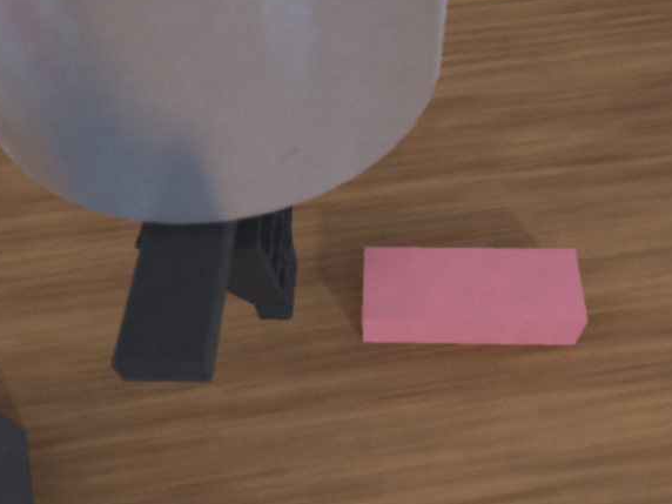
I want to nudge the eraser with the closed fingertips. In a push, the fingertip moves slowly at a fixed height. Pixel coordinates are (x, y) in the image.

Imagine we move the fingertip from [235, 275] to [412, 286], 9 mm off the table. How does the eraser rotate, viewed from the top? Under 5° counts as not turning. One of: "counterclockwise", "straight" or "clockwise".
straight
